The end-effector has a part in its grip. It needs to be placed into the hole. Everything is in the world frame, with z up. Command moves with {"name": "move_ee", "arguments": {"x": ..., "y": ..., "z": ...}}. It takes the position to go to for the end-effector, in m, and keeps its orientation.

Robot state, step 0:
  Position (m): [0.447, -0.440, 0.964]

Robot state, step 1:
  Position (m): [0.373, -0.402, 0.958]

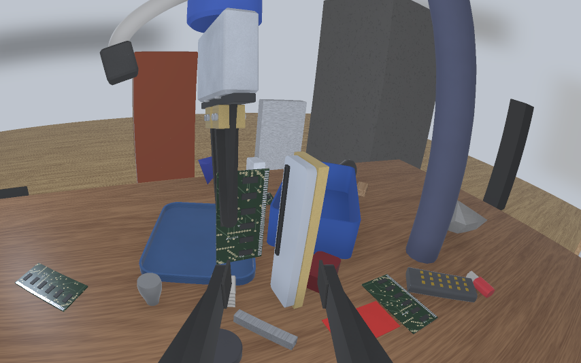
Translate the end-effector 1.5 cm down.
{"name": "move_ee", "arguments": {"x": 0.373, "y": -0.402, "z": 0.943}}
